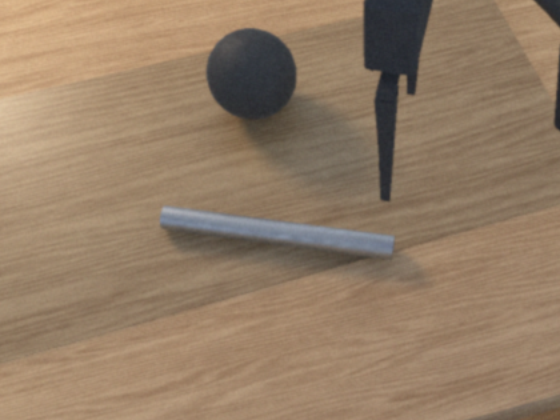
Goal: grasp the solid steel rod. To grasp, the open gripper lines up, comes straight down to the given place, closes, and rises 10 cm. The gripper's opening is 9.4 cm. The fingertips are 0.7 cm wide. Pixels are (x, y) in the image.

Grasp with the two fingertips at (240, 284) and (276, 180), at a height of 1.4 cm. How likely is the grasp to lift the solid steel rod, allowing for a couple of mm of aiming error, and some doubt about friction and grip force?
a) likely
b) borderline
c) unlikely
b
